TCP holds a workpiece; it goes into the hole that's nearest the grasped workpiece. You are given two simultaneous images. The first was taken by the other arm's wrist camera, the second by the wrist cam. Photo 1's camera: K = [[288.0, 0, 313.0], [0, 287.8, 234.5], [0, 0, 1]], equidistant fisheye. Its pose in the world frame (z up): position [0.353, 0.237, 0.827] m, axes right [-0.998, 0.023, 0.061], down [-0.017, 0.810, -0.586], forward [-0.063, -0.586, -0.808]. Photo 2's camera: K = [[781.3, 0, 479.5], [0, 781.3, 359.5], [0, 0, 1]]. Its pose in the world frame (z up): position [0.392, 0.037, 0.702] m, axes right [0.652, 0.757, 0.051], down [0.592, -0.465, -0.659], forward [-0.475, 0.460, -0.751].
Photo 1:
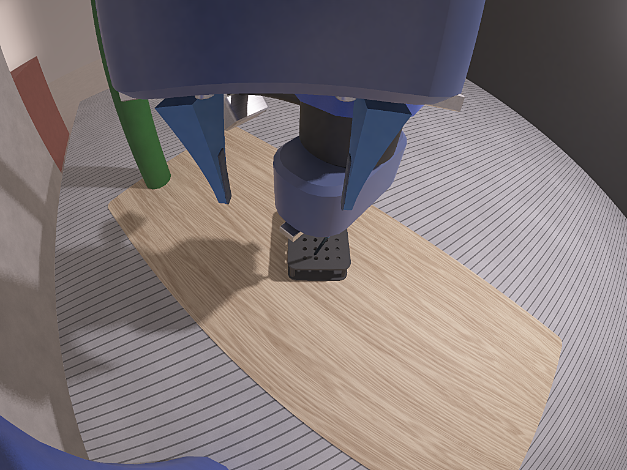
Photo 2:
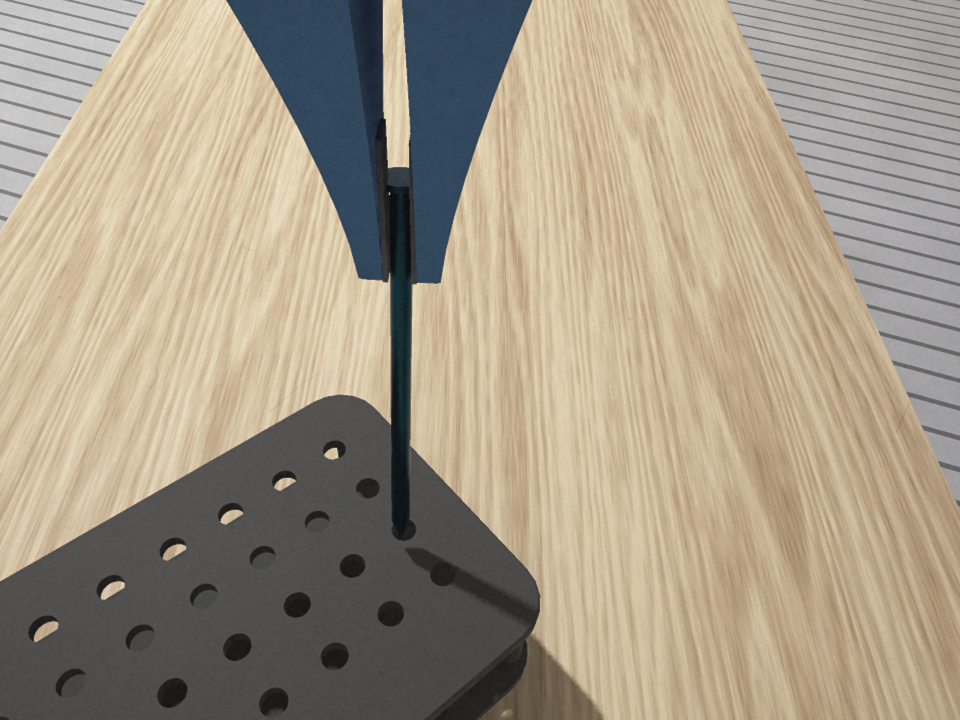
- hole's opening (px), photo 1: [315, 258]
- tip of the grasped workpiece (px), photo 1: [314, 255]
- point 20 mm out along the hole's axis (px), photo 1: [317, 247]
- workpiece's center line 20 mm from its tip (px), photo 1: [319, 248]
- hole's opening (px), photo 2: [403, 529]
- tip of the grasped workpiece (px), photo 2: [400, 538]
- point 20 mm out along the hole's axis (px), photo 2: [401, 472]
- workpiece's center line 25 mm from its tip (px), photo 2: [400, 434]
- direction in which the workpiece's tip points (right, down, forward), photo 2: [-0.06, 0.83, 0.56]
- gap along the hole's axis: 2.1 mm
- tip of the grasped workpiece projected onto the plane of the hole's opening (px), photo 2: [400, 543]
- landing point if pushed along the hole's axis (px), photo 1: [314, 256]

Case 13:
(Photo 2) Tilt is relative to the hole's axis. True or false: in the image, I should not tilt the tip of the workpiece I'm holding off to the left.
True

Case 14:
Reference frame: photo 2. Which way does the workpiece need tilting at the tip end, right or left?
Right

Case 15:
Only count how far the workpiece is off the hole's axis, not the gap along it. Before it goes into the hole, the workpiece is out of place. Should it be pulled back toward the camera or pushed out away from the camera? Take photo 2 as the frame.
Pushed out

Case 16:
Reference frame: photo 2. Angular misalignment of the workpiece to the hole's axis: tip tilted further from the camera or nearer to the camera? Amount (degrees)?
nearer, 14.7°

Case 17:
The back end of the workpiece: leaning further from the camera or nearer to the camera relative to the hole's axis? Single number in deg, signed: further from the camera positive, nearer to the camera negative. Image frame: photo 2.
14.7

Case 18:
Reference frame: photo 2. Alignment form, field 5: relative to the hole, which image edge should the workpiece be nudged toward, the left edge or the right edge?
Right edge

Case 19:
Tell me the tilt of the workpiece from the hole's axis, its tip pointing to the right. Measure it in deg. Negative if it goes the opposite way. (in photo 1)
-12.1

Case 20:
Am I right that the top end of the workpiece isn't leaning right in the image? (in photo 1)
No
